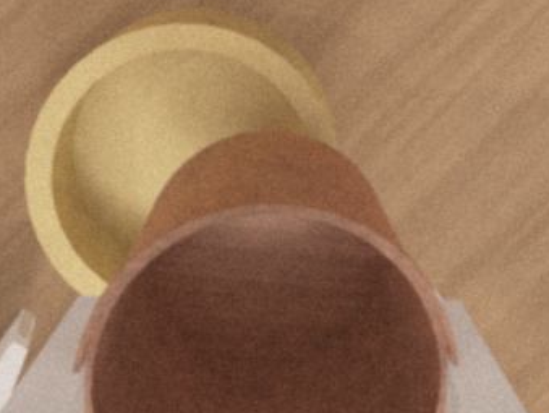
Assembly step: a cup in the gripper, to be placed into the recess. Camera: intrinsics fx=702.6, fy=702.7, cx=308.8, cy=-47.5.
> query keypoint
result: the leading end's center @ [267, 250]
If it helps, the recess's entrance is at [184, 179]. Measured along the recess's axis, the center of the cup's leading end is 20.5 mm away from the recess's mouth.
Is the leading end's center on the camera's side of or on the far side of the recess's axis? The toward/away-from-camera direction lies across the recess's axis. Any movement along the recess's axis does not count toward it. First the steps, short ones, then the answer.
Leading end at [267, 250], recess at [184, 179]
Gap along the axis ≈ 20.5 mm
Pushed straight in, it lands at [269, 209]
Its miss has a component of 14.7 px away from the camera
Scale that way ≈ 3.99 px/mm
Offset = 14.7 / 3.99 = 3.7 mm
=> Far side
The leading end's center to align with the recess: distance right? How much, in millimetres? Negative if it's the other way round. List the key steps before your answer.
Leading end at [267, 250], recess at [184, 179]
Gap along the axis ≈ 20.5 mm
Pushed straight in, it lands at [269, 209]
Its miss has a component of 89.4 px right
Scale that way ≈ 4.08 px/mm
Offset = 89.4 / 4.08 = 21.9 mm
=> -21.9
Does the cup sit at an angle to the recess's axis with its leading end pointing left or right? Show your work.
Leading end at [267, 250]
30 mm back along its center line: [268, 333]
If it were straight, that would be at [263, 333]
The difference has a component of 4.8 px right
At about 5.72 px/mm, that's 4.8 / 5.72 = 0.8 mm
Its tail end leans asin(0.8 / 30) = 2° that way, so its leading end points left
=> Left
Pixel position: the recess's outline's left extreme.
[53, 155]
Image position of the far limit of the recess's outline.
[159, 304]
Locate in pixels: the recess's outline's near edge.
[209, 51]
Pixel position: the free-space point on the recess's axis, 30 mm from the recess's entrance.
[163, 236]
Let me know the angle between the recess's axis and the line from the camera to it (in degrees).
23
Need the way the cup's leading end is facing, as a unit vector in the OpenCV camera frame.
[-0.06, -0.06, 1.00]
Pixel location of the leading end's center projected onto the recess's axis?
[170, 215]
